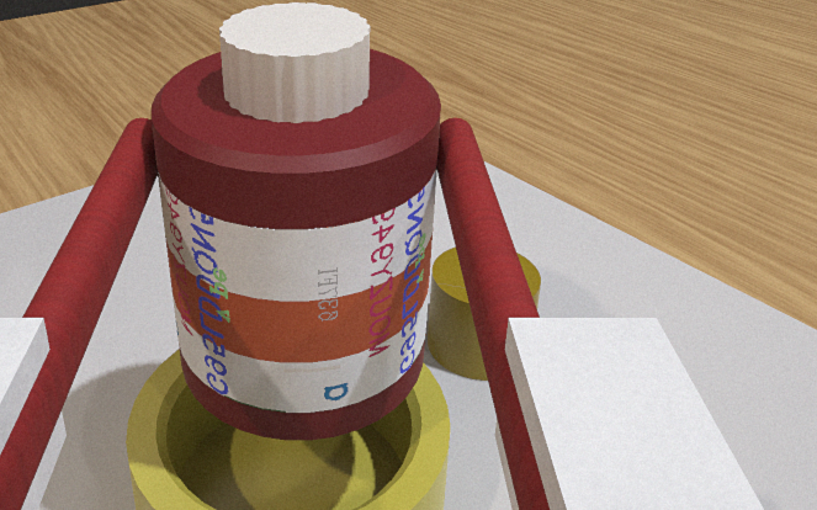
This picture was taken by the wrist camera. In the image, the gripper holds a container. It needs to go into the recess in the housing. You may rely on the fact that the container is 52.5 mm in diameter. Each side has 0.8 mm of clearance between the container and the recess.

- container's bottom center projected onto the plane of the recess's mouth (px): (304, 397)
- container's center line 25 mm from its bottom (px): (300, 258)
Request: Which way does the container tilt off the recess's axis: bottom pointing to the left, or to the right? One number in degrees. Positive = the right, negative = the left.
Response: 0
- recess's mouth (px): (289, 413)
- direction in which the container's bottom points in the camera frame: [0.00, 0.88, 0.48]
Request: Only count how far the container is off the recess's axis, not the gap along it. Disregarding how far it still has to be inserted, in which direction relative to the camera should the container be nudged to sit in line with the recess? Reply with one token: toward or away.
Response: toward
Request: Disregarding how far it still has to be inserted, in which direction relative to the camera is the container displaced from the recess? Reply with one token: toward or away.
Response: away
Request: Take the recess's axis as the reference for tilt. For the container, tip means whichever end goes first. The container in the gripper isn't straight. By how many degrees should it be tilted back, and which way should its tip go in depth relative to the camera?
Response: 2°, tip toward the camera
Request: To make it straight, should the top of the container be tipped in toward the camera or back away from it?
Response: It should be tipped 2 degrees back away from the camera.
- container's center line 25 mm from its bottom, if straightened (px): (301, 255)
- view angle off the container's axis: 47°
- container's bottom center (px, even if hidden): (303, 350)
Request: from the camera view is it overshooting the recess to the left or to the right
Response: to the right
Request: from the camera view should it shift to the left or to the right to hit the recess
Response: to the left
